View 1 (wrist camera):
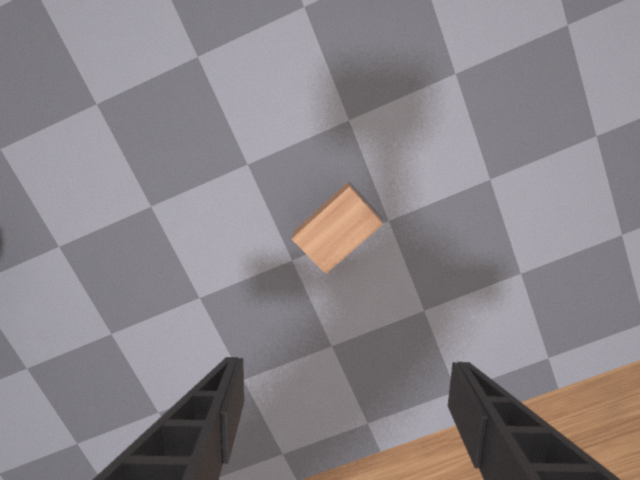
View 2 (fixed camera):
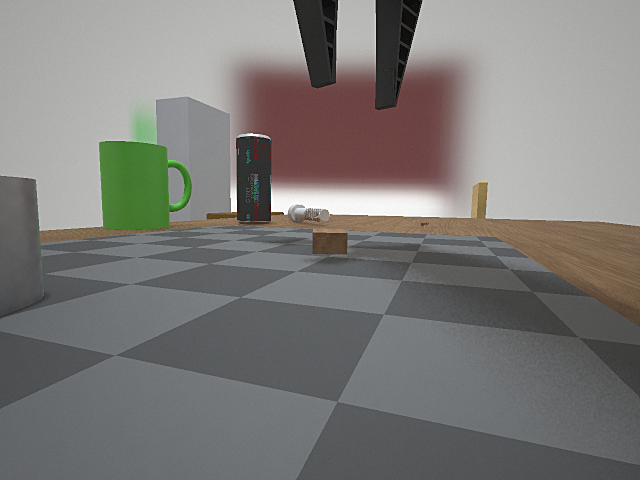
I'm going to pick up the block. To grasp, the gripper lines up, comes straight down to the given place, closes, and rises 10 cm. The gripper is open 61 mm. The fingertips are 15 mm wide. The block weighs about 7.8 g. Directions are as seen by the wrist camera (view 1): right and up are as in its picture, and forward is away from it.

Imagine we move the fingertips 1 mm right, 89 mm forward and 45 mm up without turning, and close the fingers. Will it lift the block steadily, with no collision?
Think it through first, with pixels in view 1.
Open fingertips: (276, 231) and (401, 234)
Their height above the table: 7 mm
Way in: clear.
The fingers overlap it by 7 mm from their tips.
Width at the pads: 42 mm
Once gripped, the pads press on it head-on.
Weight: about 7.8 g
Center of mass: (336, 227), 3 mm horizontally from the middle of where it's gripped
The pads can hold that.
Answer: Yes

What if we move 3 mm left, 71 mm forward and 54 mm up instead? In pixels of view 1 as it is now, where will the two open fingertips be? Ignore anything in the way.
(263, 213) and (398, 216)

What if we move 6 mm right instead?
(266, 379) and (471, 384)

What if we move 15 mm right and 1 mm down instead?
(296, 382) and (501, 386)

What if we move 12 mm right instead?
(285, 379) and (490, 384)

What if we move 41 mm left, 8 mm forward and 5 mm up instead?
(116, 357) and (311, 361)

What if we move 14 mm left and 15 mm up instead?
(195, 330) and (400, 334)

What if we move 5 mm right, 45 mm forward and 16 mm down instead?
(276, 386) and (431, 389)

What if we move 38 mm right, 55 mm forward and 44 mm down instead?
(357, 445) and (503, 448)
